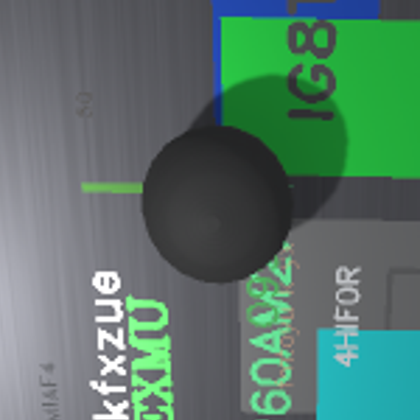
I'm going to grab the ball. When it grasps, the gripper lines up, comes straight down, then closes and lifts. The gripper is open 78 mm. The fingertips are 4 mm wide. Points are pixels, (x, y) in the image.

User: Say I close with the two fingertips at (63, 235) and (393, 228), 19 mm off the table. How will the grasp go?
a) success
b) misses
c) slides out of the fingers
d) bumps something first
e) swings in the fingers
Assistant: a
